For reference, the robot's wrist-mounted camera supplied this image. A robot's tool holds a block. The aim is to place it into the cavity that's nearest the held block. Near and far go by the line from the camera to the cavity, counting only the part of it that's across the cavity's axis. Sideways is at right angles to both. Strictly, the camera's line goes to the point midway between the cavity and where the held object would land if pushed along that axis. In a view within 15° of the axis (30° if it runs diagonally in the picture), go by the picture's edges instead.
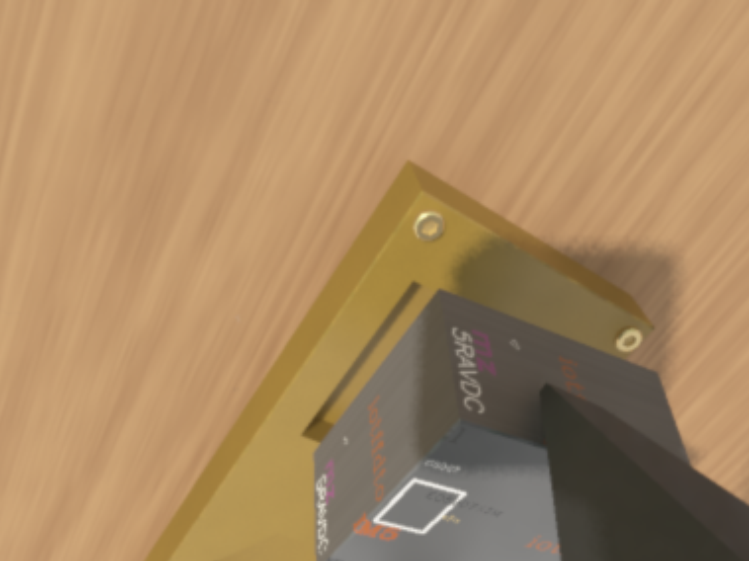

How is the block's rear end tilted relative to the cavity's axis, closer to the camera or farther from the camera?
Farther

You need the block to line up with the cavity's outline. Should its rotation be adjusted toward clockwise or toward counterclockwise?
It should be adjusted toward clockwise.

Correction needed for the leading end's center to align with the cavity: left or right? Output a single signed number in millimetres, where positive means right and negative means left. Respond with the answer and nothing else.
-8

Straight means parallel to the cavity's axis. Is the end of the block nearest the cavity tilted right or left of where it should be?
right

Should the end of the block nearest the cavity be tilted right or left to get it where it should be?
left

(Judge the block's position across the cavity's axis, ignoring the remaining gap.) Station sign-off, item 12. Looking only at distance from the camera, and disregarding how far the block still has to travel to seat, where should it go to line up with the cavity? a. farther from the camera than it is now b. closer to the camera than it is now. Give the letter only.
a

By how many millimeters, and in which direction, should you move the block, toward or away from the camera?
24 mm away from the camera

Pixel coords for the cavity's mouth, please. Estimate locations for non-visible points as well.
[435, 400]

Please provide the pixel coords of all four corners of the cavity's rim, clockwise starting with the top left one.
[413, 280], [573, 364], [453, 494], [300, 435]

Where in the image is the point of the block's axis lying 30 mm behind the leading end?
[498, 533]

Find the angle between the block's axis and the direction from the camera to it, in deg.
51°

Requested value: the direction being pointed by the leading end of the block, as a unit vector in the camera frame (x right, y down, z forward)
[-0.05, -0.81, 0.58]

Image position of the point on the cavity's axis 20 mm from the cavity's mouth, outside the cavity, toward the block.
[452, 449]

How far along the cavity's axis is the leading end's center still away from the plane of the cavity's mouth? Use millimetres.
37 mm

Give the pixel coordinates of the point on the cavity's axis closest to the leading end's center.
[469, 497]

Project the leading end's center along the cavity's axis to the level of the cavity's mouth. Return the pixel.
[439, 318]
